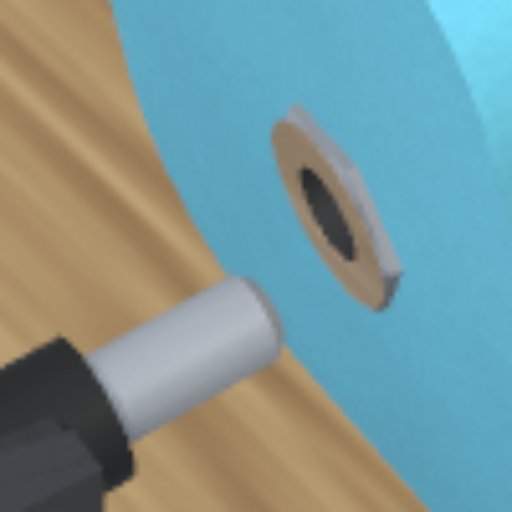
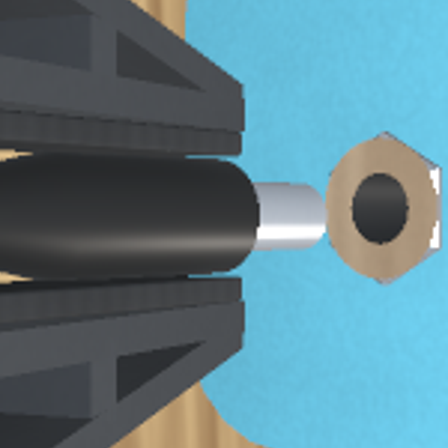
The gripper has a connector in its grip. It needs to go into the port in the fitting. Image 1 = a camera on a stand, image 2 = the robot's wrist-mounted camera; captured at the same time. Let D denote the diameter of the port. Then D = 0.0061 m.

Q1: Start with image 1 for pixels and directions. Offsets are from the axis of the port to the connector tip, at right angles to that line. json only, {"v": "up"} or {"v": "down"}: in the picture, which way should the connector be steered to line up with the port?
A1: {"v": "up"}

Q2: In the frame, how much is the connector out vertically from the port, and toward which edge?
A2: 3.1 mm, toward the bottom edge

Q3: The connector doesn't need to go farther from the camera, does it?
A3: No, it doesn't.

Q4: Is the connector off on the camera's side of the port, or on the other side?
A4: the other side

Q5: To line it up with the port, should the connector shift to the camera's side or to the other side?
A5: the camera's side
